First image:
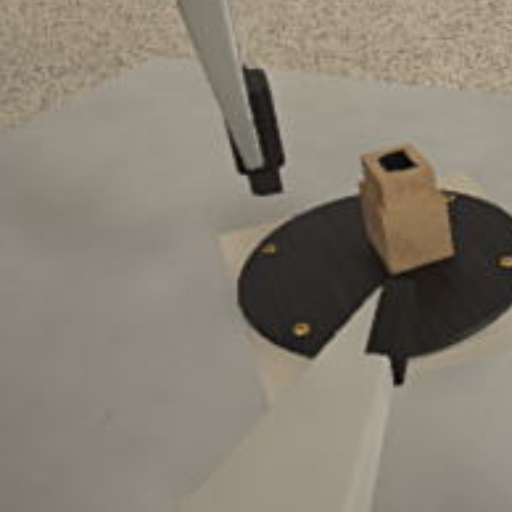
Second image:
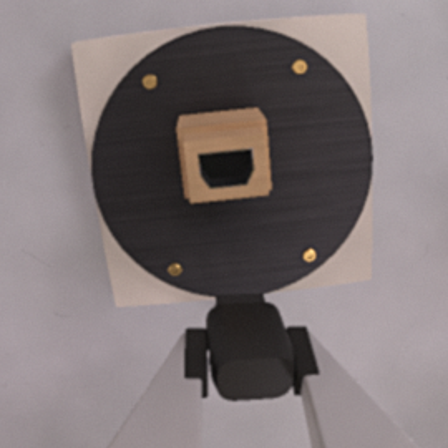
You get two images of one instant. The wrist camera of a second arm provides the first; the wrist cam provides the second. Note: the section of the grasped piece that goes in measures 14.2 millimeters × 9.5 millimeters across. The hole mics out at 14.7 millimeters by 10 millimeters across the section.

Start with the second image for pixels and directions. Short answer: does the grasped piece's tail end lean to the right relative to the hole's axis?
Yes
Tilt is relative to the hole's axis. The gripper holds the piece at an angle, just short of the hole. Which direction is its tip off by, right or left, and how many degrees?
Left, 3 degrees
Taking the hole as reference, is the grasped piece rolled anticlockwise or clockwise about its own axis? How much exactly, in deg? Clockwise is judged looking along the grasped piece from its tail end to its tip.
Clockwise, 6°
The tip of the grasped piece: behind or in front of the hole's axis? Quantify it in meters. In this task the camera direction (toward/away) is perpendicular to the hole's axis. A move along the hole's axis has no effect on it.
Behind, 0.042 m
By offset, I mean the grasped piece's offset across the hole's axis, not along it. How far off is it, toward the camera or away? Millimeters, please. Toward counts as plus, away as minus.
-42 mm
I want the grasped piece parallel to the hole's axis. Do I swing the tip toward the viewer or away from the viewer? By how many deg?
Away, 1°
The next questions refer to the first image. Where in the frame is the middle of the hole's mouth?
(395, 161)
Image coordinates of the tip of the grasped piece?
(266, 184)
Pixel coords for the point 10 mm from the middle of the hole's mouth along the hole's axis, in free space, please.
(391, 133)
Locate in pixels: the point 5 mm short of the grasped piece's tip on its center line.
(263, 170)
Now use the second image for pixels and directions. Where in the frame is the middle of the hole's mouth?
(226, 169)
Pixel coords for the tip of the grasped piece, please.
(238, 307)
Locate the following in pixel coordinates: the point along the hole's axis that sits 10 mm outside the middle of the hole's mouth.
(228, 179)
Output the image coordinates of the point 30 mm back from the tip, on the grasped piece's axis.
(253, 369)
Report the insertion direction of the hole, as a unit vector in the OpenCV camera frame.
[0.00, -0.27, 0.96]
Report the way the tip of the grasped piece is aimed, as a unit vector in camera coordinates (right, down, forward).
[-0.05, -0.28, 0.96]
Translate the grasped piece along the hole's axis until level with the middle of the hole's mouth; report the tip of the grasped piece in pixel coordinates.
(237, 301)
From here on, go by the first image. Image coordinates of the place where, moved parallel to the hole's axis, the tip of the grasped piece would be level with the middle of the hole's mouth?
(268, 195)
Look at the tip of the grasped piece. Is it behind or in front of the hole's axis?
In front
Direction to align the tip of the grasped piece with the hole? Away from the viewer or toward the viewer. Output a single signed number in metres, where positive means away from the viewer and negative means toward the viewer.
+0.007
